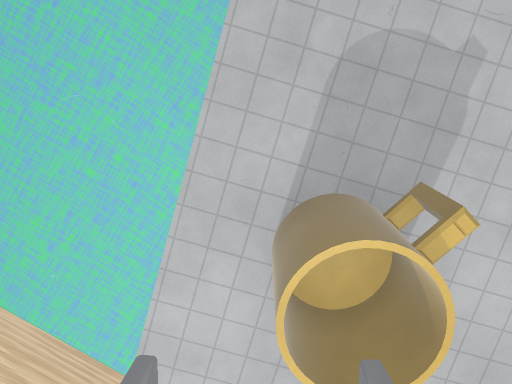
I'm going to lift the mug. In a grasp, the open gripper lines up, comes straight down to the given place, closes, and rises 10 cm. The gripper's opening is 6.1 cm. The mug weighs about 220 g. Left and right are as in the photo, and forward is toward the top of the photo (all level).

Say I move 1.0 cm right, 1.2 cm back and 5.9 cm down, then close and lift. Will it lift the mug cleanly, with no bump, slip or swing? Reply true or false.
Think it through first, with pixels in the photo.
Open fingertips: [210, 323] and [352, 325]
Their height above the table: 9.4 cm
Way in: clear.
Between the pads: nothing. They close 0.2 cm short of it.
Answer: false
